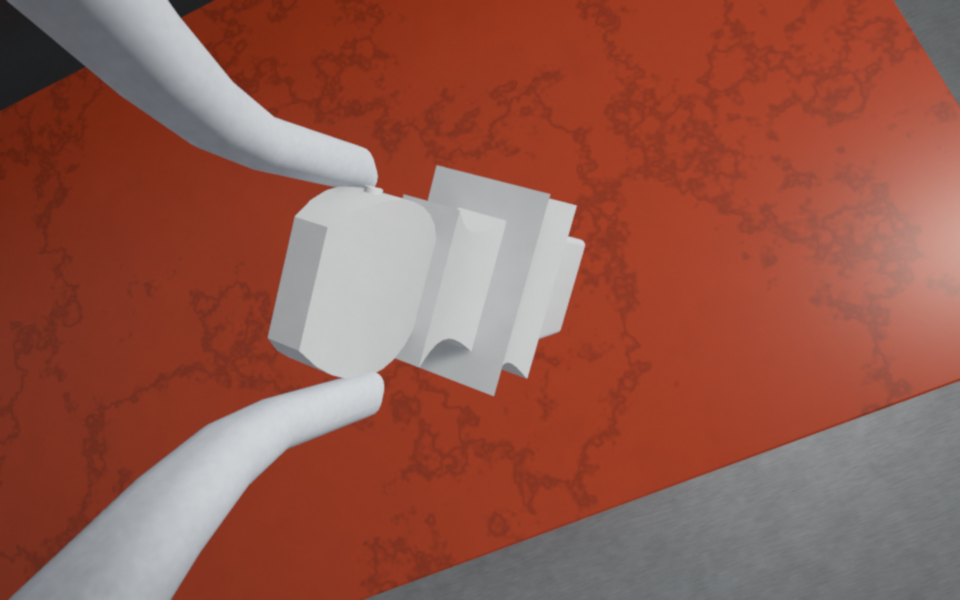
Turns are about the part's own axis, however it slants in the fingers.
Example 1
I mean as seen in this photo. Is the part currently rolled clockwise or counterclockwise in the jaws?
clockwise
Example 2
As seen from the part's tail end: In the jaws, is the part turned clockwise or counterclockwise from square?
clockwise
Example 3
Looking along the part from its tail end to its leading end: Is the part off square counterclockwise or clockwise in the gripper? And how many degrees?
18° clockwise
